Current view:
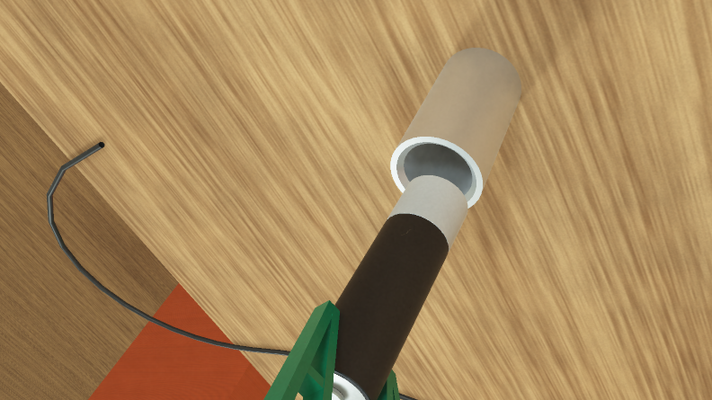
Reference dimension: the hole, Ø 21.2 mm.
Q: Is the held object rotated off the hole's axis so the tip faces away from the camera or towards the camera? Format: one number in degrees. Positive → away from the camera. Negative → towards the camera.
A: 0
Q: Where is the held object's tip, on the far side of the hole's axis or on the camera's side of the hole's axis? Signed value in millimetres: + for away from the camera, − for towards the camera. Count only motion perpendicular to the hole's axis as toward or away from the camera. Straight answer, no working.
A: -3
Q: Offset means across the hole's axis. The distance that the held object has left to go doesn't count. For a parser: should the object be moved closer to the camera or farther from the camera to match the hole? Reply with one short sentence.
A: It should be moved farther from the camera.
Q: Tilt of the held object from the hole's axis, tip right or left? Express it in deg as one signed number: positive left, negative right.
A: -2
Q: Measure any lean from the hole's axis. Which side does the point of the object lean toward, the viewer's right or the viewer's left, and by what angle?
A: The viewer's right, 2°
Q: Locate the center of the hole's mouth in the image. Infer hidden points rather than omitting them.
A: (435, 176)
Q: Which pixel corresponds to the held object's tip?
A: (436, 200)
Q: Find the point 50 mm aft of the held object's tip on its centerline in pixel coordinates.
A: (361, 339)
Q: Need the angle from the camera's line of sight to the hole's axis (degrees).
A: 43°
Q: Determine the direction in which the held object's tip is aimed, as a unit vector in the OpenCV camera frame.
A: [0.36, -0.65, 0.67]
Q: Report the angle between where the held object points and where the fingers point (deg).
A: 26°
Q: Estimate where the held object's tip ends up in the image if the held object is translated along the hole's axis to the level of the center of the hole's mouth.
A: (449, 173)
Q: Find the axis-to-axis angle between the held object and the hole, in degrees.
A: 2°
